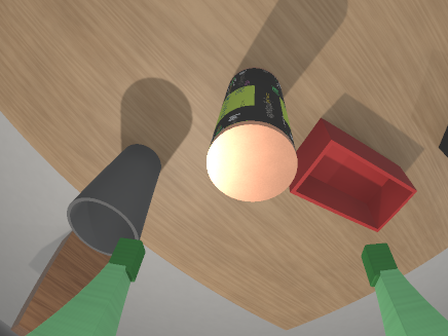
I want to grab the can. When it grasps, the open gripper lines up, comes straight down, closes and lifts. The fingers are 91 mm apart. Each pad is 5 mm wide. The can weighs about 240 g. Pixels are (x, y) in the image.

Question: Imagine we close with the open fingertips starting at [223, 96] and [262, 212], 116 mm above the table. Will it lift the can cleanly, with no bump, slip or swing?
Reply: Yes.
